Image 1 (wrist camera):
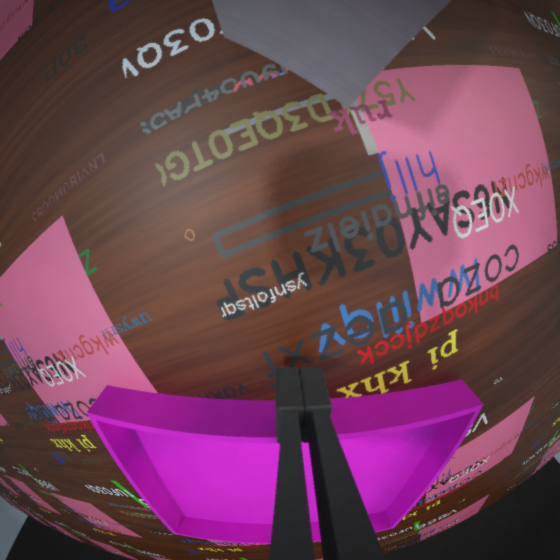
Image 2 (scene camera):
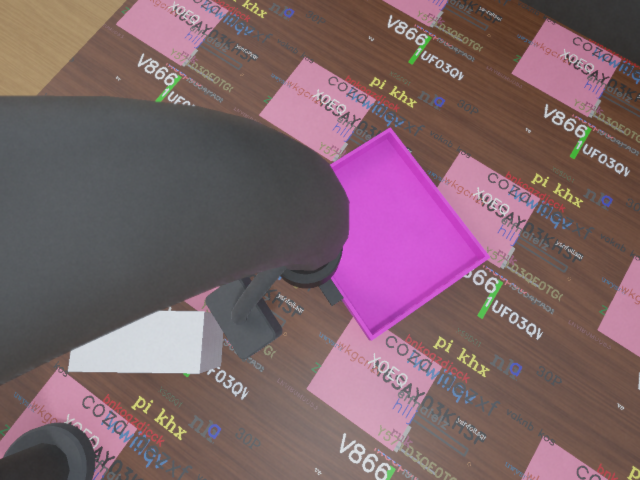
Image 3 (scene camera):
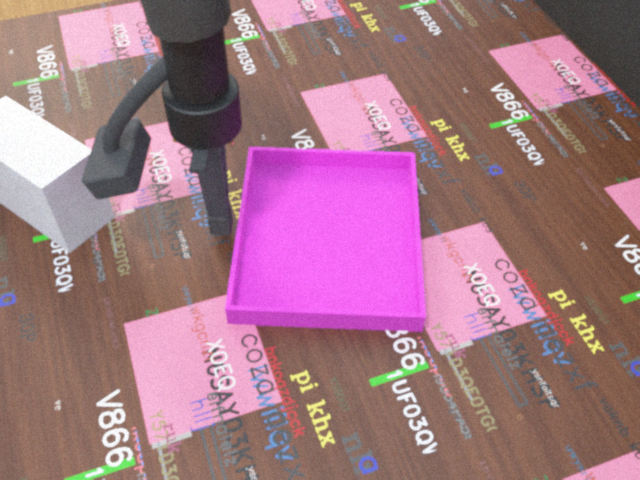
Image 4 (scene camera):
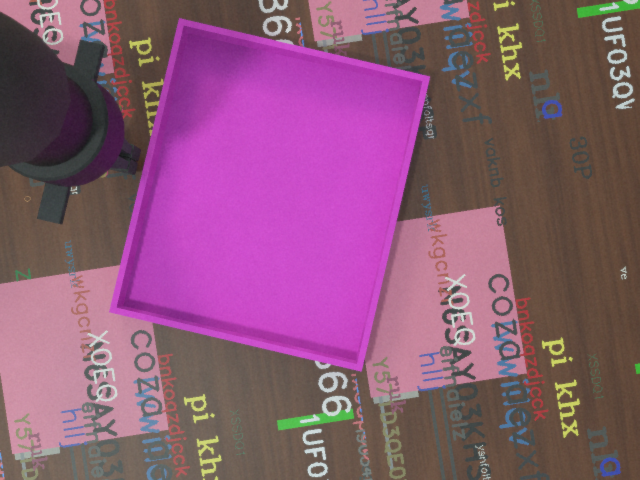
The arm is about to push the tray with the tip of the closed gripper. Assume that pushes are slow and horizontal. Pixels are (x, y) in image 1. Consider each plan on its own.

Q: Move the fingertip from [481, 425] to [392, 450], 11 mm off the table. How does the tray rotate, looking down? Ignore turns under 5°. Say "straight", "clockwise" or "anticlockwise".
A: anticlockwise

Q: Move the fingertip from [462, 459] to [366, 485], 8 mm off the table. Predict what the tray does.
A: It slides along with almost no turn.

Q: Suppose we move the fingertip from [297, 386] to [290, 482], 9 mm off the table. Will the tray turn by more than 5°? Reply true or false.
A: false

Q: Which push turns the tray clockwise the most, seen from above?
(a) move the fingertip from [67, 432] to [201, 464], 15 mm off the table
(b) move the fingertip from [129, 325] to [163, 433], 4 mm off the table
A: (a)

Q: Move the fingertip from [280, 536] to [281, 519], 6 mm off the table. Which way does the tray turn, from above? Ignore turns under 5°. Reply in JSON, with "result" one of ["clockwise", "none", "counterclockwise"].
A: {"result": "none"}

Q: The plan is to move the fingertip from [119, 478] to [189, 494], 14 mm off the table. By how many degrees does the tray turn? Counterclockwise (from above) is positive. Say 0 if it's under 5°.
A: 0
